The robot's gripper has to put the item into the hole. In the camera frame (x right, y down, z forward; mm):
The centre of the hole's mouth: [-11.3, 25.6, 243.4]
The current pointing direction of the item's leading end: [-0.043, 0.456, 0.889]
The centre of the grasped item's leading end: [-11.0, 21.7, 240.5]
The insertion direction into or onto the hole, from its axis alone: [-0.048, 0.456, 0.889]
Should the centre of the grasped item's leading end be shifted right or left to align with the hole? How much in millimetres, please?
0.1 mm left
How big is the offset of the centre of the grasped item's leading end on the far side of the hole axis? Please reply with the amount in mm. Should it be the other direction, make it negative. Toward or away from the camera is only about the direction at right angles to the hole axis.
2.1
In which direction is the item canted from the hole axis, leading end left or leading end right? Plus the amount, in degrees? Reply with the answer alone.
0°
